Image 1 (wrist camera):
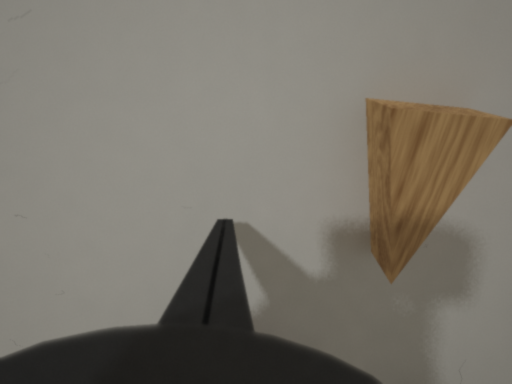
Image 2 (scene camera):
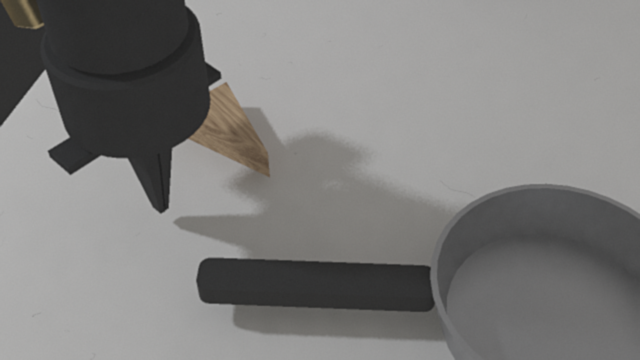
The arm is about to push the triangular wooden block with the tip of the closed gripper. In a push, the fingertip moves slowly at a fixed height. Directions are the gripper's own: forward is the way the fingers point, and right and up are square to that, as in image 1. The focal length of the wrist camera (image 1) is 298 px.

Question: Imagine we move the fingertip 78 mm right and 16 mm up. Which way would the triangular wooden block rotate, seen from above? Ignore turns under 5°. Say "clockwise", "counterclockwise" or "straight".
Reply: counterclockwise

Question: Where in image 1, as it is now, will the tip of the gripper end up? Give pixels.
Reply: (409, 193)

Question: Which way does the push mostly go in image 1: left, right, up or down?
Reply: right

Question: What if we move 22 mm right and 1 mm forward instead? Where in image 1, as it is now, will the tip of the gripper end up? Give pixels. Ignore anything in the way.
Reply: (274, 224)

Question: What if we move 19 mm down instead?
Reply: (227, 261)

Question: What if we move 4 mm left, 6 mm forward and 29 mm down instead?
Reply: (221, 270)

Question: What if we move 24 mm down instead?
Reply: (227, 269)

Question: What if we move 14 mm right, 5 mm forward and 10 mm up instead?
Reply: (257, 200)
